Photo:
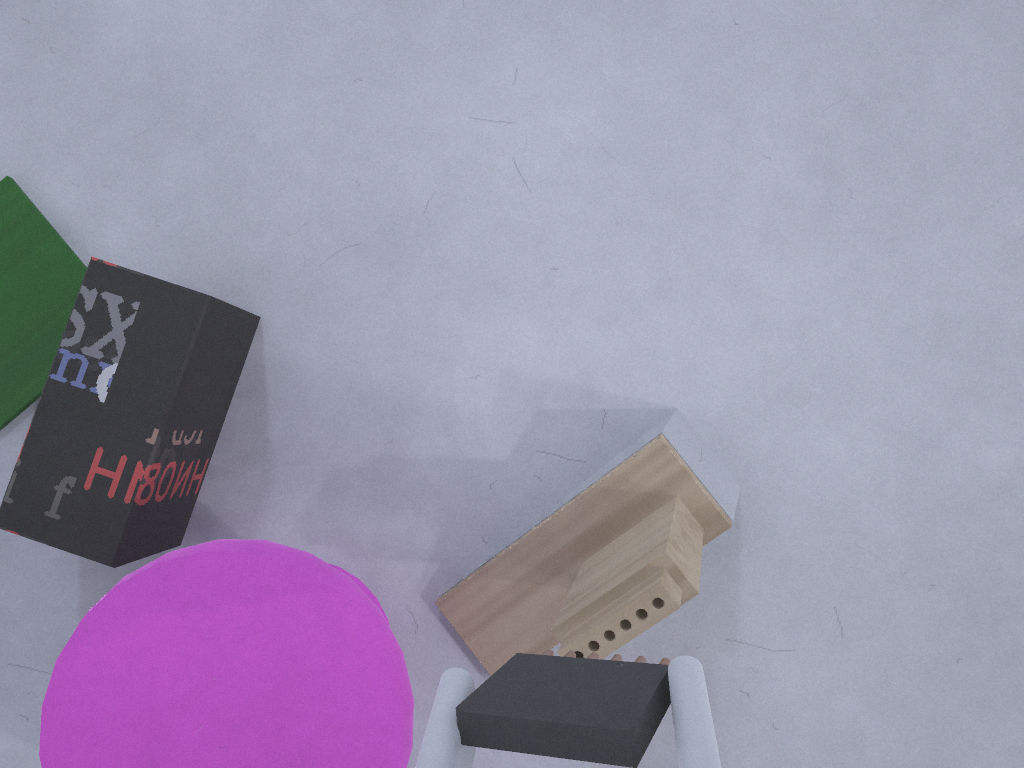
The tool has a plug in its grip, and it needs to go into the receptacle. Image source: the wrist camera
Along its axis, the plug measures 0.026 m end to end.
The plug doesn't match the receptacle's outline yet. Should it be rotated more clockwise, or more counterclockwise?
It should be rotated more counterclockwise.
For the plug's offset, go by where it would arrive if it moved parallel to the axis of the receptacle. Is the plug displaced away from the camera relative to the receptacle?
No
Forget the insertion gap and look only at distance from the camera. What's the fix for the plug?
Move it away from the camera.
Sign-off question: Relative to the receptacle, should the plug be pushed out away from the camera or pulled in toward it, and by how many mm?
Out away from the camera, 5.4 mm
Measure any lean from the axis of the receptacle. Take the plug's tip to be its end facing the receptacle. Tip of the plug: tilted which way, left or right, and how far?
10° to the right
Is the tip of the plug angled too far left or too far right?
Too far right
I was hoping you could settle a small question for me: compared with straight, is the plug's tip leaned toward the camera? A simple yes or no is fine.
No
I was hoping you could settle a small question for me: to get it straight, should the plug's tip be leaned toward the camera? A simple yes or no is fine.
Yes
